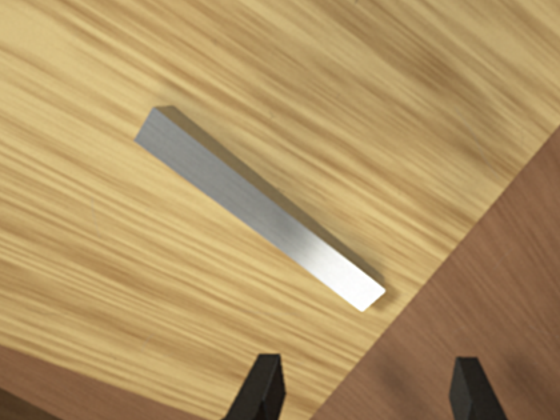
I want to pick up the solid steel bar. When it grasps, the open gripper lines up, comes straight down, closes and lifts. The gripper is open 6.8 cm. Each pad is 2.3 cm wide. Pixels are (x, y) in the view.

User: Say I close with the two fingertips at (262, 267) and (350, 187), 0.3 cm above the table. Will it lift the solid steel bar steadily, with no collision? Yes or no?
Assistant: Yes
